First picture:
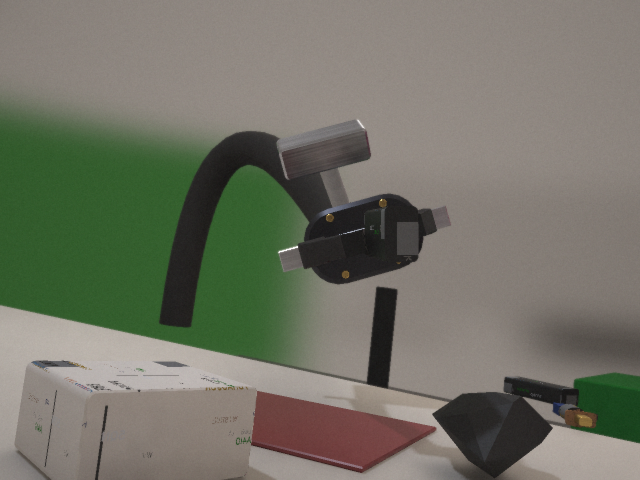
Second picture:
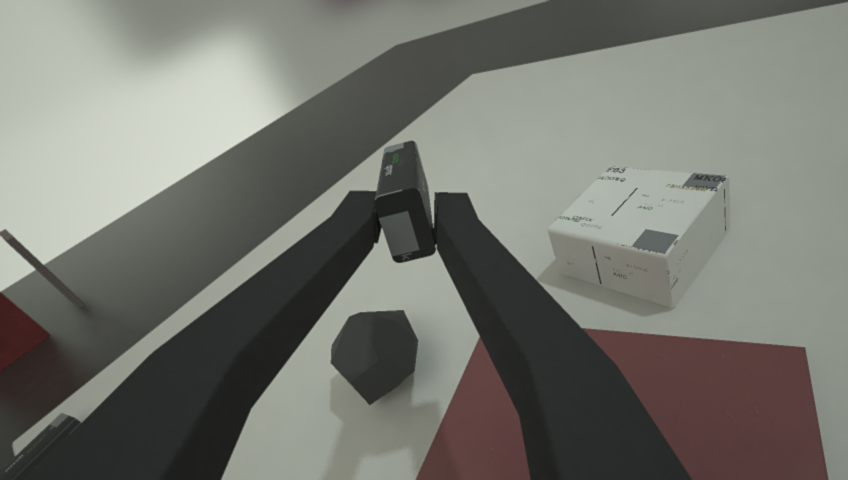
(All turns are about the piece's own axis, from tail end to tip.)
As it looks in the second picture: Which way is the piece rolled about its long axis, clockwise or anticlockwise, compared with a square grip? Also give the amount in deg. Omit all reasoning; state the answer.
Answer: anticlockwise, 15 deg
